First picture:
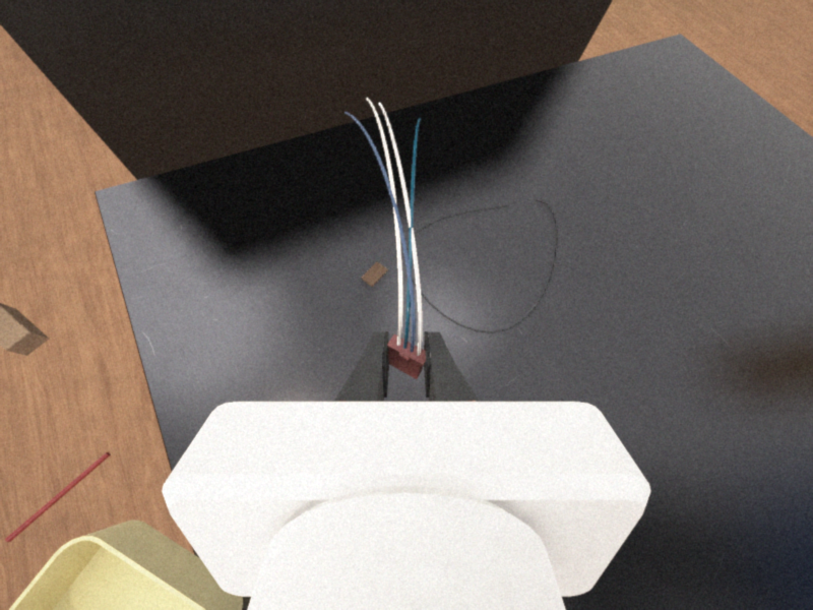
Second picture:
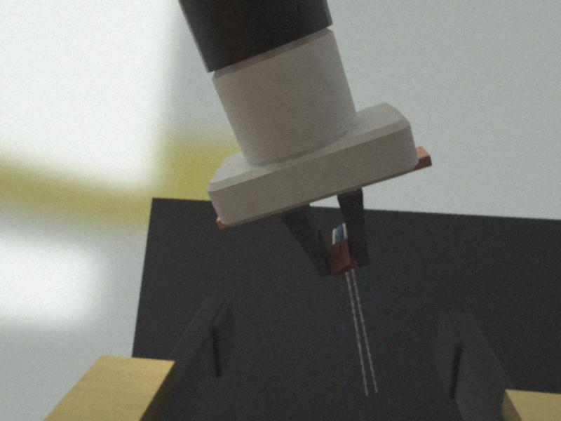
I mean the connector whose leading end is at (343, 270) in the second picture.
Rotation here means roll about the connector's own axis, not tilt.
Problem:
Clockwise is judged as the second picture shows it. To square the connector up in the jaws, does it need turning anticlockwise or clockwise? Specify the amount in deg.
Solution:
Clockwise, 29 degrees
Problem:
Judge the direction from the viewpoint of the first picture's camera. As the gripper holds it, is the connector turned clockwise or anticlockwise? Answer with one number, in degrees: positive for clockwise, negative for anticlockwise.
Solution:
29
